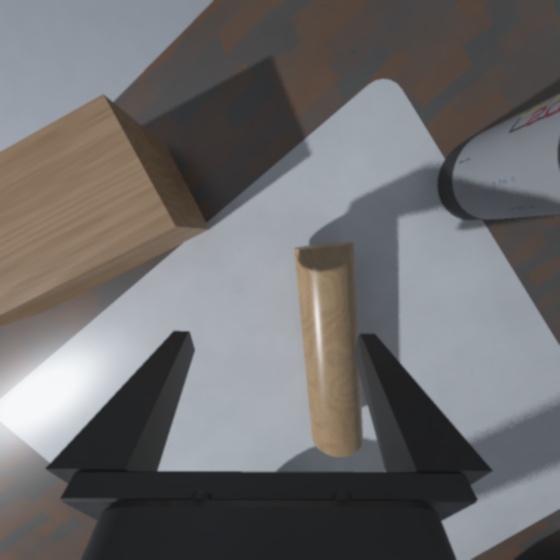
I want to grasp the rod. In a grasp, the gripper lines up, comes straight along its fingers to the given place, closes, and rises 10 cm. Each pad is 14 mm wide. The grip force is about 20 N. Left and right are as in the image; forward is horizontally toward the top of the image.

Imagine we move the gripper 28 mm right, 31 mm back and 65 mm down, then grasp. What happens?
It's held firmly, and lifts cleanly.

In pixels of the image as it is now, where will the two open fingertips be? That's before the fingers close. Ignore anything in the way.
[263, 340] and [362, 341]

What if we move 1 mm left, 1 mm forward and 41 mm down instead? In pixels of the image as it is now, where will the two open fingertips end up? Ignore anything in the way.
[212, 311] and [332, 313]

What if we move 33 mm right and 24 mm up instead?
[261, 368] and [466, 370]
